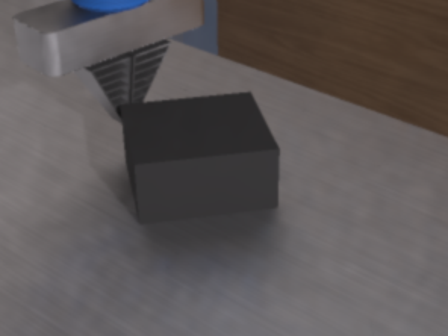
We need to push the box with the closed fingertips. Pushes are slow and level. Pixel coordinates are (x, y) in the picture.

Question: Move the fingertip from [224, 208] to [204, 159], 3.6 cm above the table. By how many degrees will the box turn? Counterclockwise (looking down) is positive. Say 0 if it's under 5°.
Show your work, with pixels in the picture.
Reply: In the picture, it goes mostly up.
The center of mass is at [197, 155]. Projected to the push's height, it's at [196, 137].
The push's line passes through the center of mass.
Pushing up, through the center of mass, slides it with almost no turn.
Answer: 0
